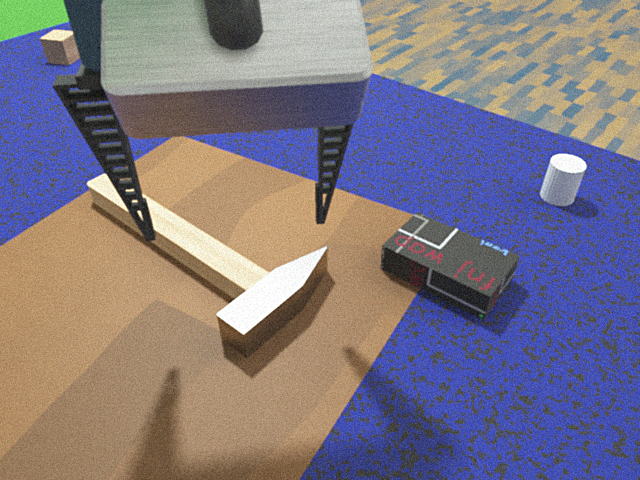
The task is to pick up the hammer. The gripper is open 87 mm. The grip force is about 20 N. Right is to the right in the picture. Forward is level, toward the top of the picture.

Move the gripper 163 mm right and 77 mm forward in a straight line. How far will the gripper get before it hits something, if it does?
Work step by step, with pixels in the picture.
Path of the gripper's tip: (237, 229) to (500, 154)
Height above the table: 64 mm to 64 mm
Nothing is in the way.
Answer: All the way
